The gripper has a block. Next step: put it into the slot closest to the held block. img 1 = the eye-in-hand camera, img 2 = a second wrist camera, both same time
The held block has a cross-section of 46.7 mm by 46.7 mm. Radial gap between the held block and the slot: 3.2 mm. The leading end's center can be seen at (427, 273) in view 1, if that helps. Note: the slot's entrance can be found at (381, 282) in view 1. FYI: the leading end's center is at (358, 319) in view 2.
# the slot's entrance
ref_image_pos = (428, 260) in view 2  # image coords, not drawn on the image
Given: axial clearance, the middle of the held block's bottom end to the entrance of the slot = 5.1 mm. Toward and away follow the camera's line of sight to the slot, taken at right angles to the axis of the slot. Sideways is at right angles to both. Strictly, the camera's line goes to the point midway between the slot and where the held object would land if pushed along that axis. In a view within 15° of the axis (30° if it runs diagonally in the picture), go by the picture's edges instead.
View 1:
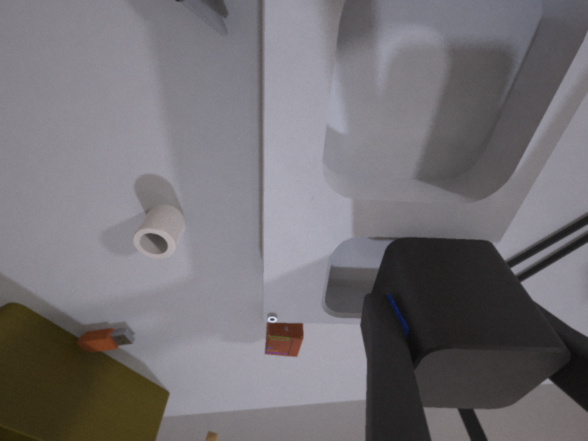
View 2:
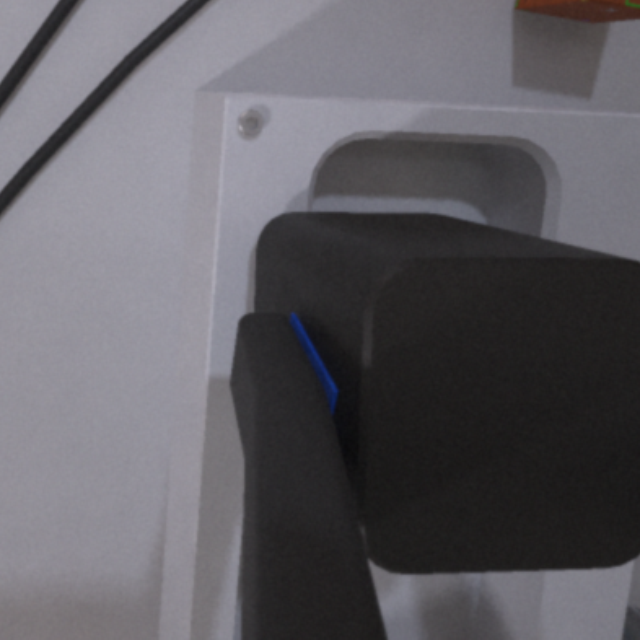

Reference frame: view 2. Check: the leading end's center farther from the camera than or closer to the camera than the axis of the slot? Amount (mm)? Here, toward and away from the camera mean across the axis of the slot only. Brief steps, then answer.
View 2: leading end at (358, 319), slot at (428, 260)
View 1: leading end at (427, 273), slot at (381, 282)
Let g be the gap along the axis, d the offset away from view 2's camera, and s the offset downward in view 2
s ≈ 19.1 mm
In view 2 it looks -6.1 mm out along the axis: 0.55 g + 0.83 d - 0.09 s = -6.1
In view 1 it looks 1.6 mm out along the axis: 0.76 g - 0.54 d - 0.37 s = 1.6
Solving: g = 5.2 mm, d = -8.7 mm
So: 8.7 mm closer
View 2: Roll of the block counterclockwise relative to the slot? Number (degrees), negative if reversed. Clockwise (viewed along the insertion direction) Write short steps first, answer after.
Across its leading end, its midline runs from (354, 421) to (362, 215)
Matched to the slot, that would run from (351, 421) to (364, 215)
So it's rolled about 1° counterclockwise
So: 1
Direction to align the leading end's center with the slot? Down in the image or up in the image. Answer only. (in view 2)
Up
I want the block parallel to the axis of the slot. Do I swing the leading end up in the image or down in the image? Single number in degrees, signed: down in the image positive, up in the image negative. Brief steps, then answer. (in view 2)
Leading end at (358, 319)
30 mm back along its center line: (442, 371)
If it were straight, that would be at (437, 384)
The difference has a component of 13.6 px up in the image
At about 5.83 px/mm, that's 13.6 / 5.83 = 2.3 mm
Its back end leans asin(2.3 / 30) = 4° that way, so its leading end points down in the image
So: -4
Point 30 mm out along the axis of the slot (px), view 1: (400, 336)
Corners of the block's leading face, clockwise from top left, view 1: (390, 236), (497, 240), (456, 304), (369, 301)
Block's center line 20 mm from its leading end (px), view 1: (442, 311)
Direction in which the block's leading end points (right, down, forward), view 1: [0.01, -0.64, 0.77]
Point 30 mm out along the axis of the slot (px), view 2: (522, 309)
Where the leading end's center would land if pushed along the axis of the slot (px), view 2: (347, 310)
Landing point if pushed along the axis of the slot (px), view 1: (423, 266)
